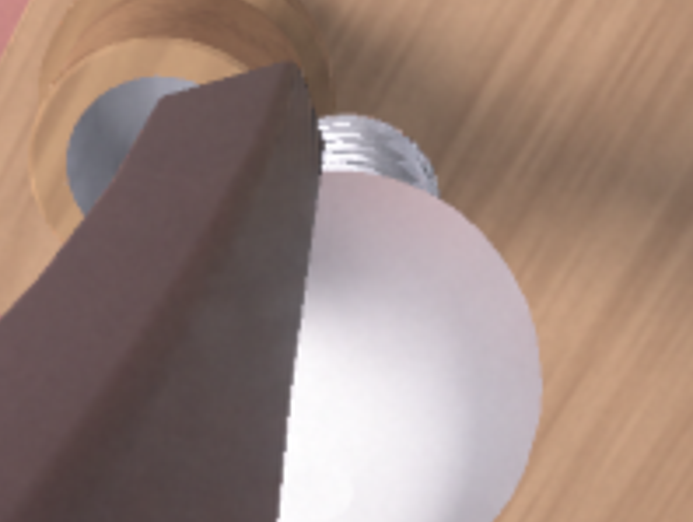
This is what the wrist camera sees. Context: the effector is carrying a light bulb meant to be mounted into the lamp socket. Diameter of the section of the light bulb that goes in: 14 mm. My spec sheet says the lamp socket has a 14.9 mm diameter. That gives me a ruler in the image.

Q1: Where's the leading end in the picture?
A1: (348, 195)
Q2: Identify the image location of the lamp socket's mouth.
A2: (162, 167)
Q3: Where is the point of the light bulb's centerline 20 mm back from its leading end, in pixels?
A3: (337, 309)
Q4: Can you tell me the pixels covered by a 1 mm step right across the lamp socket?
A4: 13.0
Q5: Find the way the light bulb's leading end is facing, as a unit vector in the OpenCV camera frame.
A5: [0.00, -0.29, 0.96]
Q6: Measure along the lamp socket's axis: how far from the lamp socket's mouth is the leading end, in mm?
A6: 2.5 mm
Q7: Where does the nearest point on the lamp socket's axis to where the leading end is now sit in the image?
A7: (158, 179)
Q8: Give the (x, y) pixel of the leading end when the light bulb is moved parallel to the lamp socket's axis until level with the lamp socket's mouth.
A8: (349, 183)
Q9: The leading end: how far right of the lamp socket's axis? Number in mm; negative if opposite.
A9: +14.3
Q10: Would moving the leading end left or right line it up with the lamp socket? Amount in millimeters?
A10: 14.3 mm left
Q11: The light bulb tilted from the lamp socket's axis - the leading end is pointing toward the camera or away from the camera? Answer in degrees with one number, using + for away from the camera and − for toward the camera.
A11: 0
